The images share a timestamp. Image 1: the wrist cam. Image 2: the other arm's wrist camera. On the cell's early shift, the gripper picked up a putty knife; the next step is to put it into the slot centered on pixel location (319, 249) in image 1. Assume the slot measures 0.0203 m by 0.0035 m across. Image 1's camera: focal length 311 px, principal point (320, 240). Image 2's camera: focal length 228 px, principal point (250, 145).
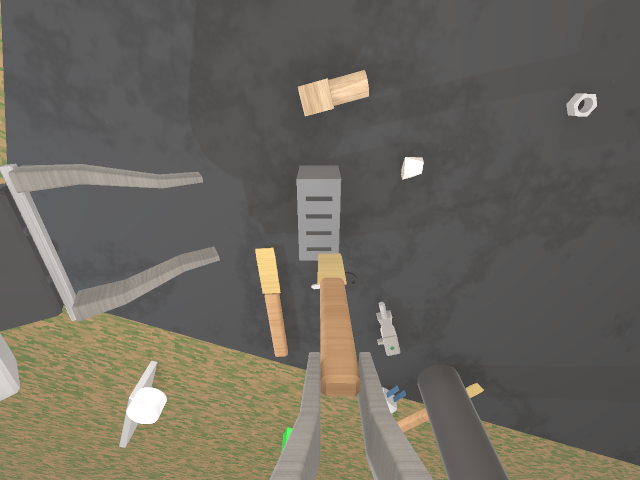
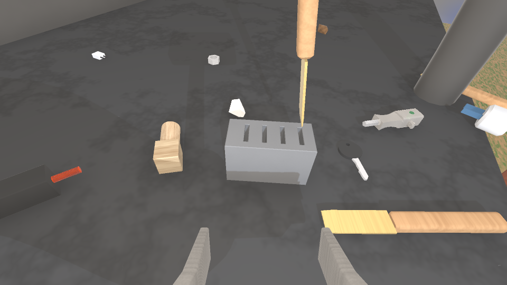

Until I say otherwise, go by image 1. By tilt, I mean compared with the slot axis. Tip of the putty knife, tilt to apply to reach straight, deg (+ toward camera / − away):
8.3°
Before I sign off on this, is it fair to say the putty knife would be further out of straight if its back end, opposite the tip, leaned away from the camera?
No
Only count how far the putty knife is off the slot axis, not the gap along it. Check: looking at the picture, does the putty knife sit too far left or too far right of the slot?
Too far right
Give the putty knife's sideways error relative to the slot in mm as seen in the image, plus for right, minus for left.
+8 mm
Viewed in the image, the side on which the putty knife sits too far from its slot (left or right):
Right
